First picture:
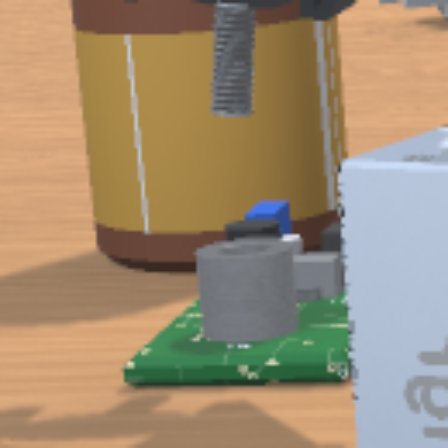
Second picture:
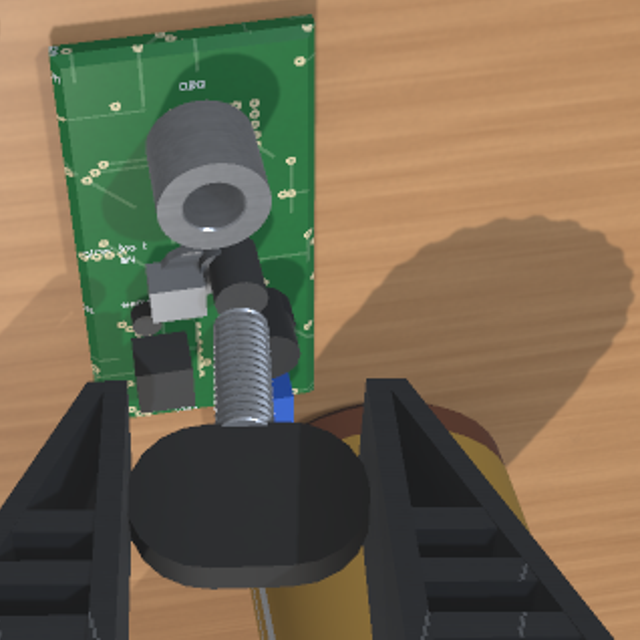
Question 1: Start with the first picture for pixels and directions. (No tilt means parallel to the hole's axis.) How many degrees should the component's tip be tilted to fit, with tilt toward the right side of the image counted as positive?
7°

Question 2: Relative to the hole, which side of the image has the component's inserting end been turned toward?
Left

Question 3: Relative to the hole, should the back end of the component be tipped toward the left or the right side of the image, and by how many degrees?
Toward the left side, 7 degrees

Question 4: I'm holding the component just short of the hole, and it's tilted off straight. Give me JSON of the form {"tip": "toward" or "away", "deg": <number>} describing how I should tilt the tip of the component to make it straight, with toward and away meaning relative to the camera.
{"tip": "toward", "deg": 3}

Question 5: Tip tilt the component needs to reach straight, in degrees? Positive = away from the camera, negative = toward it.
-3°
